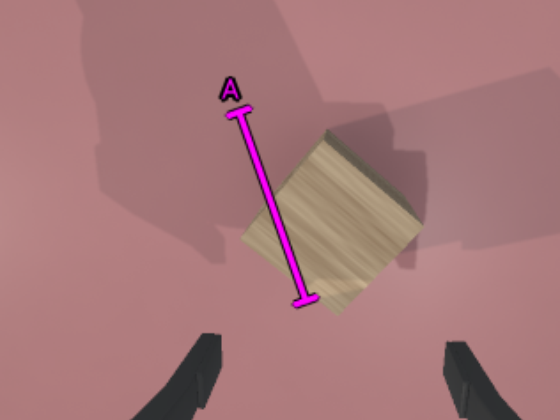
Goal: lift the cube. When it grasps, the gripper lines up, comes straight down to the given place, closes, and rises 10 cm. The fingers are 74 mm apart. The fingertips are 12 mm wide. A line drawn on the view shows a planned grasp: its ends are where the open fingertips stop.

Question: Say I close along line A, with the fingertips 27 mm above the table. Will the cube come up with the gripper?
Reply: No.
